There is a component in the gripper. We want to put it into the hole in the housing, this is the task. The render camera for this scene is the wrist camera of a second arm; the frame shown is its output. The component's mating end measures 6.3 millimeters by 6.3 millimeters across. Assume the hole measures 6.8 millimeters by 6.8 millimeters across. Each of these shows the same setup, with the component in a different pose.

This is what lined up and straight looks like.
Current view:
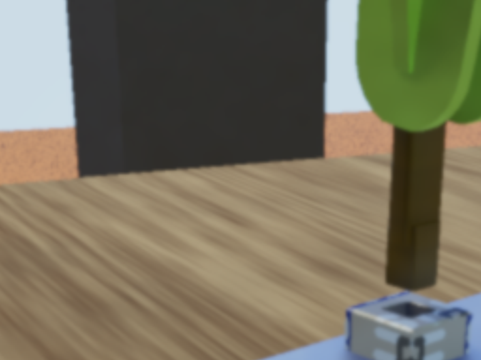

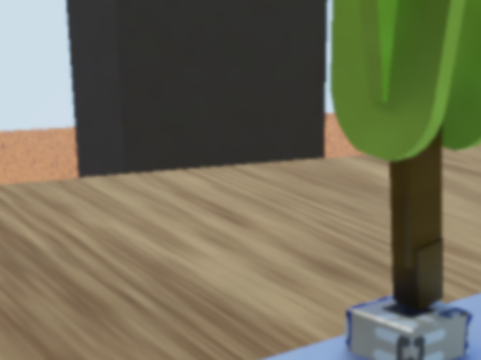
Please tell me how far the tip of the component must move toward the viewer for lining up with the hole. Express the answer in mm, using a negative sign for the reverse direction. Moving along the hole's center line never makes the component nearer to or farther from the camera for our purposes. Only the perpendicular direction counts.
3.1

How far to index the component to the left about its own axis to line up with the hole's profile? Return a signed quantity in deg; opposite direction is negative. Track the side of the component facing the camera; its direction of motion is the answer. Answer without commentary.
0

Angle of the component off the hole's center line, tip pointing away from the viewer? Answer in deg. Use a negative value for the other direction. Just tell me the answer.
8

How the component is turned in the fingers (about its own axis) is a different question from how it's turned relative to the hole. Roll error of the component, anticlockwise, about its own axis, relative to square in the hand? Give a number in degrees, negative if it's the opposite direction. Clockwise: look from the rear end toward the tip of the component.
0

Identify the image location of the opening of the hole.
(409, 309)

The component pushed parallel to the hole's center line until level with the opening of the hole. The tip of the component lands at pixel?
(417, 303)

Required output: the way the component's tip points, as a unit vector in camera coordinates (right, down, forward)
[0.05, 0.85, 0.52]

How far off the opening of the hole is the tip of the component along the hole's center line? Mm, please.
0.7 mm

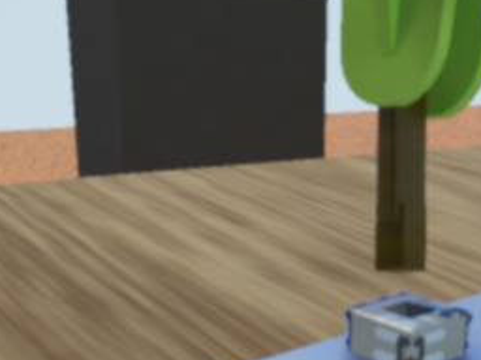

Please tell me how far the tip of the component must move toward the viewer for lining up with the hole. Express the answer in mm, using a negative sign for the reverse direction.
3.1

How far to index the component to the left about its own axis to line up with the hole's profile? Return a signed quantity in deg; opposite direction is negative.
3

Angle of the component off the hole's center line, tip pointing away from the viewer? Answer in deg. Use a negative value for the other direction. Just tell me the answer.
-21

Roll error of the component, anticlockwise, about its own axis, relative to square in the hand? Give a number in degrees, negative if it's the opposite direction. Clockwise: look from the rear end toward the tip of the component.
0

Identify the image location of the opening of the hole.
(409, 309)

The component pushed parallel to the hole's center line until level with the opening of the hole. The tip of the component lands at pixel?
(398, 302)

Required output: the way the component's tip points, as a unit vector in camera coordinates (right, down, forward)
[-0.01, 1.00, 0.04]

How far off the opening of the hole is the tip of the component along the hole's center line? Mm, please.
5.5 mm

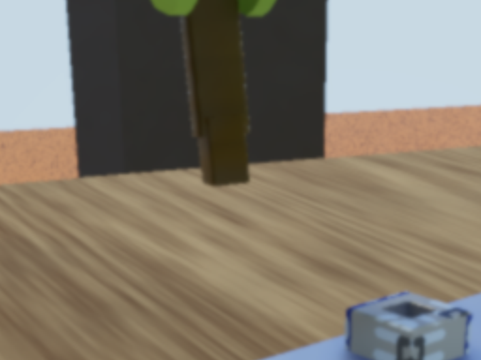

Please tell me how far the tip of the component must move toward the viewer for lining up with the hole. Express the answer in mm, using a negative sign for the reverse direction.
6.3

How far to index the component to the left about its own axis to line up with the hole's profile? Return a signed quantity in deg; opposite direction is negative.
-20

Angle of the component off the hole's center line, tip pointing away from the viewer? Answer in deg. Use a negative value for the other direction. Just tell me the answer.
-5

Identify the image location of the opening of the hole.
(409, 309)

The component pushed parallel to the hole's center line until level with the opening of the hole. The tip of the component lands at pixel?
(227, 293)

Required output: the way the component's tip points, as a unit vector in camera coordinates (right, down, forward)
[0.06, 0.94, 0.33]

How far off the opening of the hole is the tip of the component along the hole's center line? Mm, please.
18.6 mm

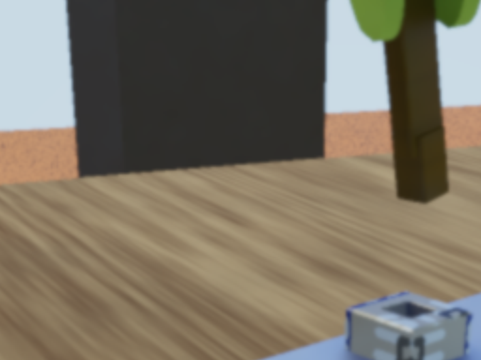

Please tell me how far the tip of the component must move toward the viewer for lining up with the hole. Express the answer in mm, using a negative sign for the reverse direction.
3.1

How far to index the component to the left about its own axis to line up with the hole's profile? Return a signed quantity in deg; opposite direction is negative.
2

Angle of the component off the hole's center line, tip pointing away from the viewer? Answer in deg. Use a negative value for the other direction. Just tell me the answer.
8

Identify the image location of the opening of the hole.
(409, 309)

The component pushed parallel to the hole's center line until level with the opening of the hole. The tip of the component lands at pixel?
(416, 303)

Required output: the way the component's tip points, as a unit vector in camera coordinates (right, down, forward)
[0.11, 0.86, 0.51]

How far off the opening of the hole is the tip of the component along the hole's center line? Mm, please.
18.2 mm

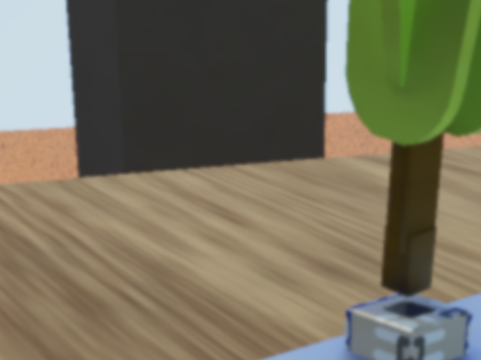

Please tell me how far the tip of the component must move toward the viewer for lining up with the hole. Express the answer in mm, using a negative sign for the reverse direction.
3.4

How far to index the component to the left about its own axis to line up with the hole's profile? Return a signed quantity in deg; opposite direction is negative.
2

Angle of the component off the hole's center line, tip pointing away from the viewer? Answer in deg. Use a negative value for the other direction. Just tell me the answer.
7

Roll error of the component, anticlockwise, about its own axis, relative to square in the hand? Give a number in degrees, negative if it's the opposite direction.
0

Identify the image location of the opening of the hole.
(409, 309)

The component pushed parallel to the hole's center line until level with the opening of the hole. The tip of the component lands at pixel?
(405, 302)

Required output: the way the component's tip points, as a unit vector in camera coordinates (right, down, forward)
[-0.05, 0.86, 0.50]

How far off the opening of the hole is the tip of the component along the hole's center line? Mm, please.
2.7 mm

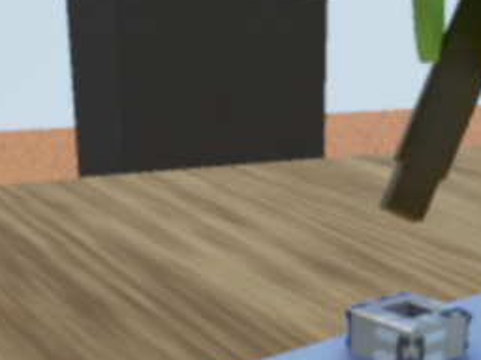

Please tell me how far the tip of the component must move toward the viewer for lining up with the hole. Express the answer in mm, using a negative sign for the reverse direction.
-2.1

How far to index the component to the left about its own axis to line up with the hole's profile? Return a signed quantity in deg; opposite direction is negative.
-35

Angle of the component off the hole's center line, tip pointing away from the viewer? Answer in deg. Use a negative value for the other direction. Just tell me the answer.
-22

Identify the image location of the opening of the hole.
(409, 309)

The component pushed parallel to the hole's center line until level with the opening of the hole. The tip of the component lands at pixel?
(395, 312)

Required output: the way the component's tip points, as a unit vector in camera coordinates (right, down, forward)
[-0.38, 0.92, 0.05]

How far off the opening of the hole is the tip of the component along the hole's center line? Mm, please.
16.1 mm

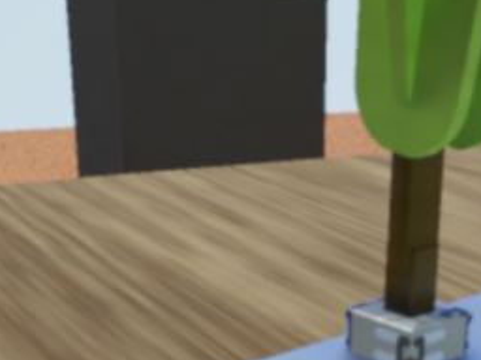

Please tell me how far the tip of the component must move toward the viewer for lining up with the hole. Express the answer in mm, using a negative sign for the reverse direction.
0.0

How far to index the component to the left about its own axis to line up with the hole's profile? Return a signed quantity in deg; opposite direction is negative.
0

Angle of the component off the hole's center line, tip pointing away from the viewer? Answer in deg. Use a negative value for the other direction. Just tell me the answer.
0

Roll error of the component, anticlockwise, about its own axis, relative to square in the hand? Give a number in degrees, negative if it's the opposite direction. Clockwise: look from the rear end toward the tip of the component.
0

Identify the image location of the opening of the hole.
(409, 309)

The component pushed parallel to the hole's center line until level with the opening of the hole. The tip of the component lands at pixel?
(409, 309)

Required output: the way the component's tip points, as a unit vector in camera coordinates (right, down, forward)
[-0.03, 0.92, 0.40]

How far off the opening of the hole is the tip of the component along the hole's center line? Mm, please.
0.4 mm
